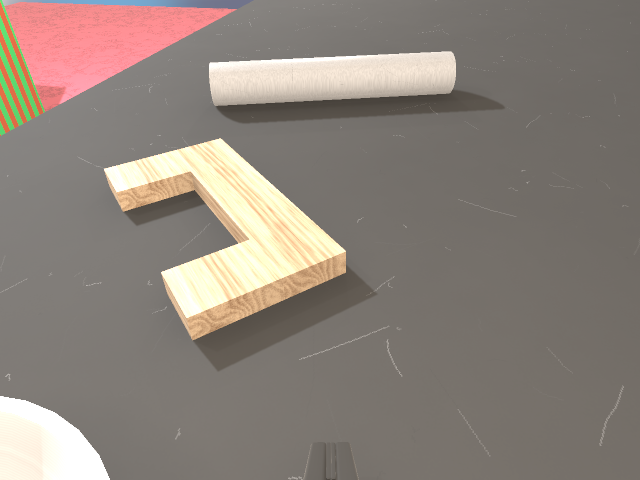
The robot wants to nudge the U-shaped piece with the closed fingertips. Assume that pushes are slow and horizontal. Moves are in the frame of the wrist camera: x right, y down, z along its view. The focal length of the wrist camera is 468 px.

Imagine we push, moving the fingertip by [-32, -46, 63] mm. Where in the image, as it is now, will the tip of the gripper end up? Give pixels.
[247, 272]

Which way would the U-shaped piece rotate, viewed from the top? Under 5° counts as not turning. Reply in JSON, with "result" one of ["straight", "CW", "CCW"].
{"result": "straight"}
